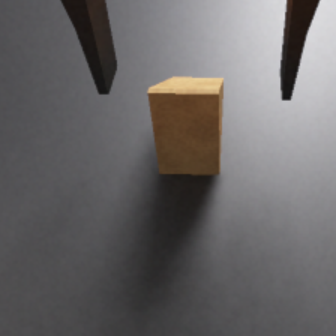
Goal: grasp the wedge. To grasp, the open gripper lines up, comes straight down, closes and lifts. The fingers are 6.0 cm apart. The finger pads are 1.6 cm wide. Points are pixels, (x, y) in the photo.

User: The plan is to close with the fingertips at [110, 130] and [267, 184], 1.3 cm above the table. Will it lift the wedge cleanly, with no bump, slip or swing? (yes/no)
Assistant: yes
